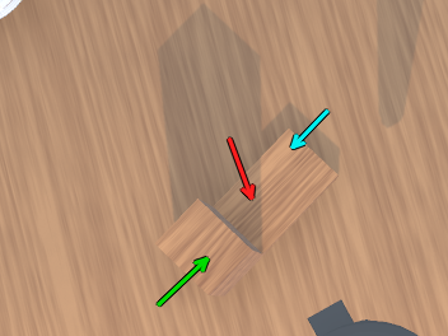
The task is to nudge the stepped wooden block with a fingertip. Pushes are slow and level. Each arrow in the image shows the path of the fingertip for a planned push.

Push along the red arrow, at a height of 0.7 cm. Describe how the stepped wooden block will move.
It slides, and turns clockwise by about 20° (seen from above).
